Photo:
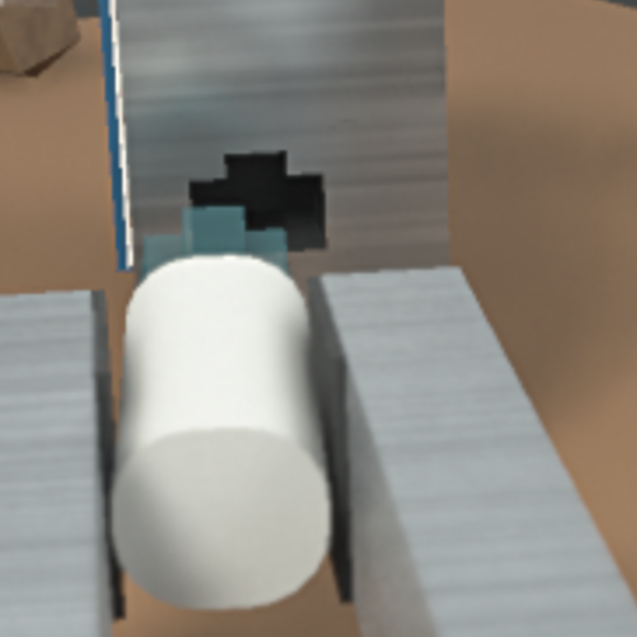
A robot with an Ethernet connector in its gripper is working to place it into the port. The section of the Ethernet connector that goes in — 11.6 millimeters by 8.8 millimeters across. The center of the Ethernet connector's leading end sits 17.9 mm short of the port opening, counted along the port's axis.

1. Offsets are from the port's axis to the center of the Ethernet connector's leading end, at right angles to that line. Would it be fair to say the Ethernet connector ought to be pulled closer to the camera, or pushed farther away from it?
pushed

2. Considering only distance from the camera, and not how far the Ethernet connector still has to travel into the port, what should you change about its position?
Move it farther from the camera

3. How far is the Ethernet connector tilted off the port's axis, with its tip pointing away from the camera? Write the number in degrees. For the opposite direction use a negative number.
-3

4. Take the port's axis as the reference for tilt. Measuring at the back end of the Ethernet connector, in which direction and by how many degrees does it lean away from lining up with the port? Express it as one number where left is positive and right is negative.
+3°

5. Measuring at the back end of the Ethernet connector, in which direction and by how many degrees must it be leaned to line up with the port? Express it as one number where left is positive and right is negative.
-3°

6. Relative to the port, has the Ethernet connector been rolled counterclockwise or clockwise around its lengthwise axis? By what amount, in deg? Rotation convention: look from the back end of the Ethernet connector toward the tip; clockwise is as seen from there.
0°
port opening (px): (258, 215)
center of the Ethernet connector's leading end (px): (216, 269)
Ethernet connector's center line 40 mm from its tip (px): (219, 465)
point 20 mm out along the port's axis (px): (274, 277)
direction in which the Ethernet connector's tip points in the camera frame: [-0.04, -0.42, 0.91]
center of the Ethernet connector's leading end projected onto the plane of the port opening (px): (206, 214)
